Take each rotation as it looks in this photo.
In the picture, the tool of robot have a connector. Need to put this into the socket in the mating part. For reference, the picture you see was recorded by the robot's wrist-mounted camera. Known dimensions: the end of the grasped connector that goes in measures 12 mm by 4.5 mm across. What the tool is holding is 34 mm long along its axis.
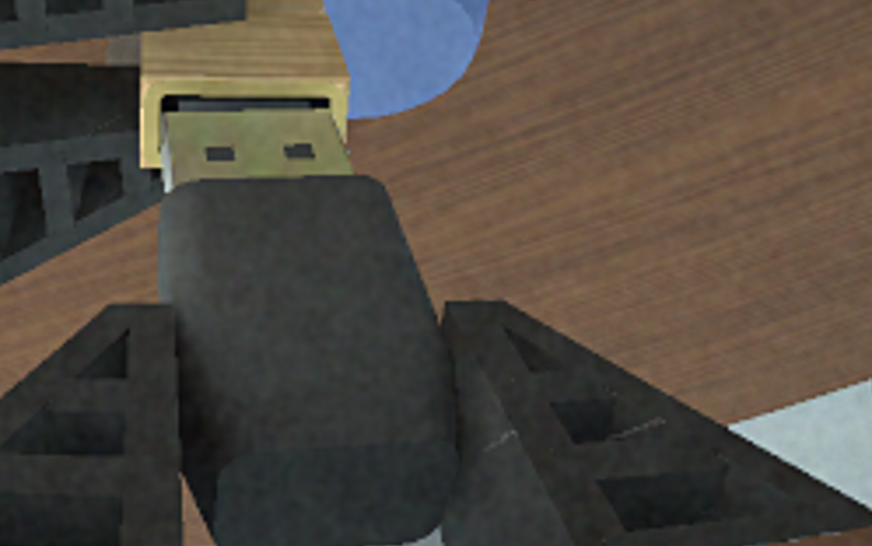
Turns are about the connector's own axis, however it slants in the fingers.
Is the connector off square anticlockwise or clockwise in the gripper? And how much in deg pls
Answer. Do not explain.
0 deg
